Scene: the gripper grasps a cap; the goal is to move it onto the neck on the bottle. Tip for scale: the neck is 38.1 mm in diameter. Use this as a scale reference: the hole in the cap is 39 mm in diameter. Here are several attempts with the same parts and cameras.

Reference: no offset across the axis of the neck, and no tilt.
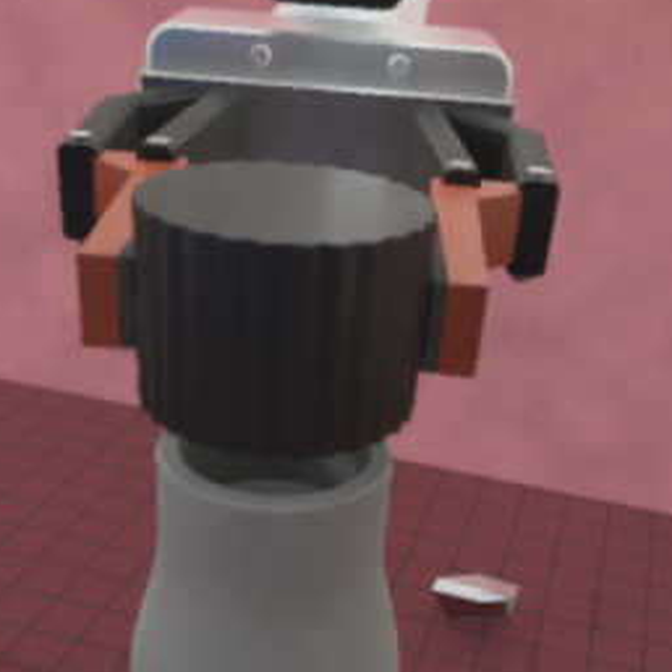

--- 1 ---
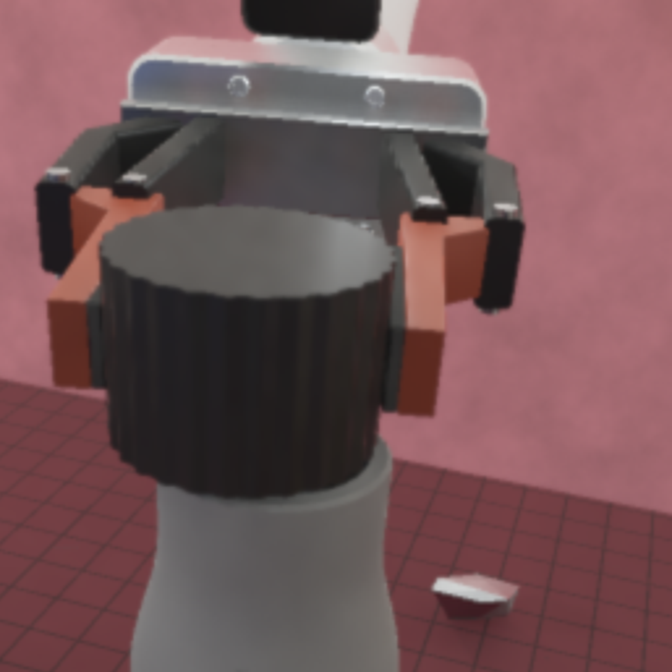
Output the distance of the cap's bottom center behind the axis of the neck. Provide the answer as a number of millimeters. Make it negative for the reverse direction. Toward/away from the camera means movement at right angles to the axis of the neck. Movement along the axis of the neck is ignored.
1.6
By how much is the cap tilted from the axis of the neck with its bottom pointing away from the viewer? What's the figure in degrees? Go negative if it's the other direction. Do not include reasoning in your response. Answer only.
0
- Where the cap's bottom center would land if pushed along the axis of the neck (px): x=244, y=440
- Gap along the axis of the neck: 1.7 mm

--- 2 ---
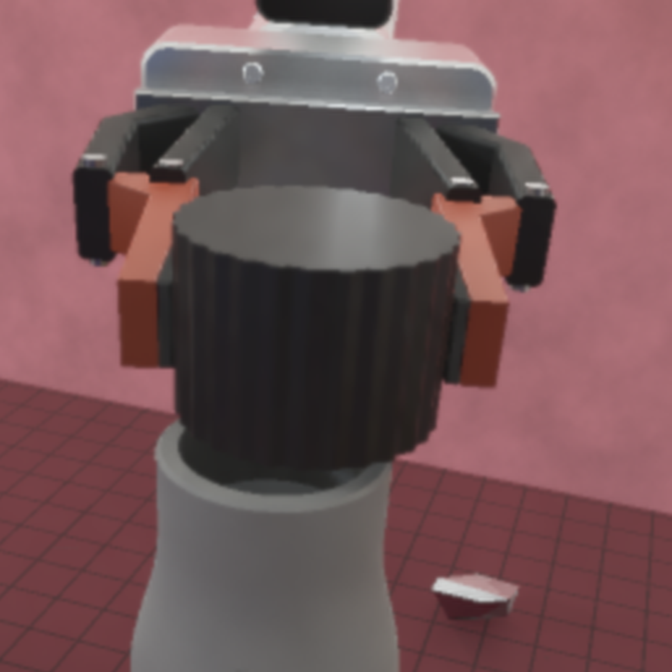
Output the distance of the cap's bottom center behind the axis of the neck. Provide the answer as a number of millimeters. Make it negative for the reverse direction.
6.0
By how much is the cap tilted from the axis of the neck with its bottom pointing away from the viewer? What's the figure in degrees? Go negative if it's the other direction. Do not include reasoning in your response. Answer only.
0
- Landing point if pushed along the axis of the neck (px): x=305, y=431
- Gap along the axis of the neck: 4.4 mm

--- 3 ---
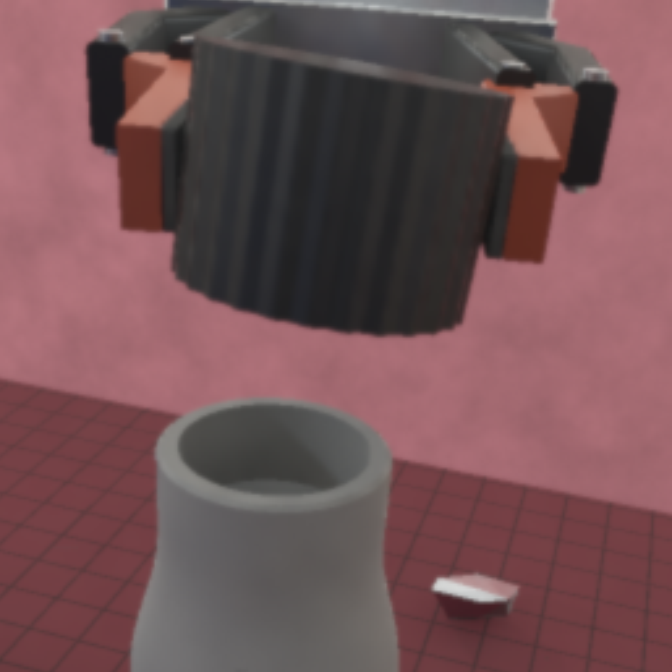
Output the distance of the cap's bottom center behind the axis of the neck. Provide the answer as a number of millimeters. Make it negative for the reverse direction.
-2.0
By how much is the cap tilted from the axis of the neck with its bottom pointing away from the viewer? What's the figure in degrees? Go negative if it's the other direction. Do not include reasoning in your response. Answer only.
-6
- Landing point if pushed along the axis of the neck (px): x=308, y=454
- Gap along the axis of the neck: 27.2 mm

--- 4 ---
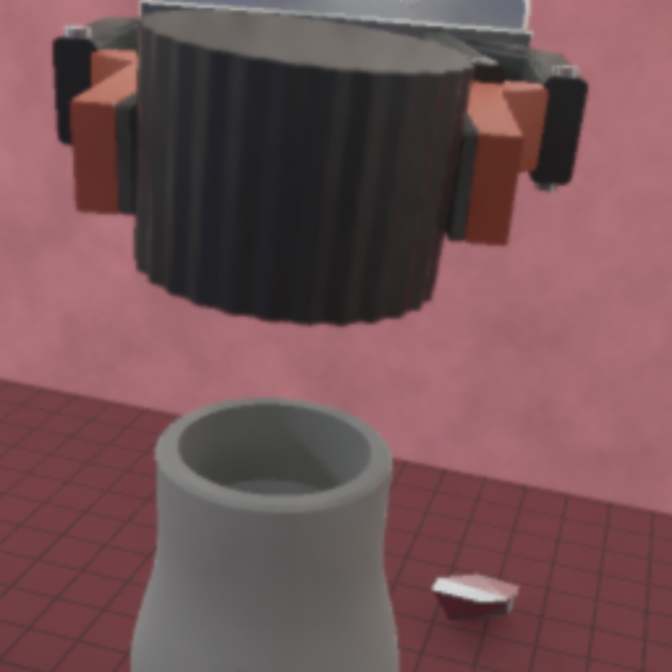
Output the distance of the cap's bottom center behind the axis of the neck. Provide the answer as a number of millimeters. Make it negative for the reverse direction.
-2.8
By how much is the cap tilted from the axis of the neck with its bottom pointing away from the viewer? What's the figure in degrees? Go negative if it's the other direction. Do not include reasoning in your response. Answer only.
0
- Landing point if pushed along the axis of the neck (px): x=277, y=454
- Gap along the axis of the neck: 30.3 mm

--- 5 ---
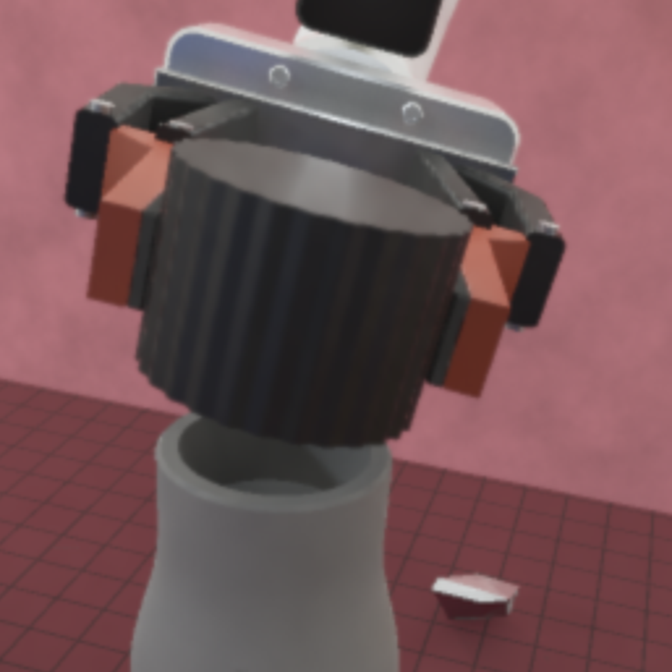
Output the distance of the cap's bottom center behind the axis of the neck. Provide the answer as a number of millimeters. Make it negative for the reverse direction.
-3.1
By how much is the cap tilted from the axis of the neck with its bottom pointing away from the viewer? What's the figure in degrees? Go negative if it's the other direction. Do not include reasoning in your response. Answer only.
-4
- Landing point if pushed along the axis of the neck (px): x=273, y=455
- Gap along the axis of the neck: 12.4 mm

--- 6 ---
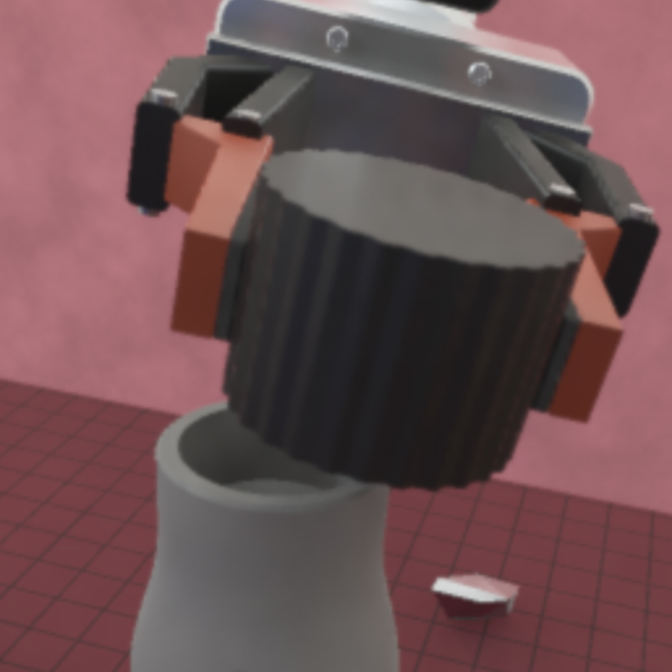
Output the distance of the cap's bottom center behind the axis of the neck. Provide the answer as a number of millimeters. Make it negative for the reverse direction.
-12.5
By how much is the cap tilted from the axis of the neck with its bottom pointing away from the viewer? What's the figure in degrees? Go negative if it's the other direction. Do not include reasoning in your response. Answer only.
0
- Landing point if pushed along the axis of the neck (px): x=361, y=491
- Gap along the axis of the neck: 13.6 mm

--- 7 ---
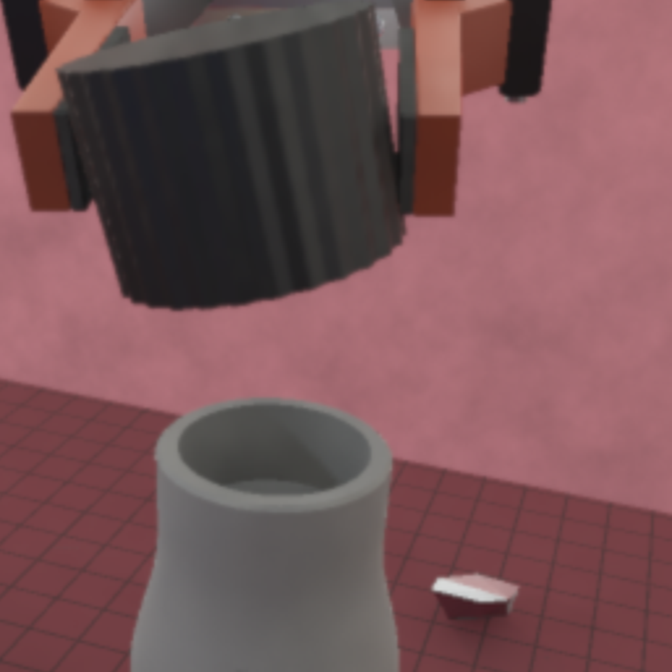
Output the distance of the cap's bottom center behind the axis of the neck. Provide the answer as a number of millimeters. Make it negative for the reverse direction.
3.0
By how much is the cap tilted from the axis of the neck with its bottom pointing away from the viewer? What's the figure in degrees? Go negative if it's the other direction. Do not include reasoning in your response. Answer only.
-2
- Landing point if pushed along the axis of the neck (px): x=256, y=437
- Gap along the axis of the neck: 30.1 mm
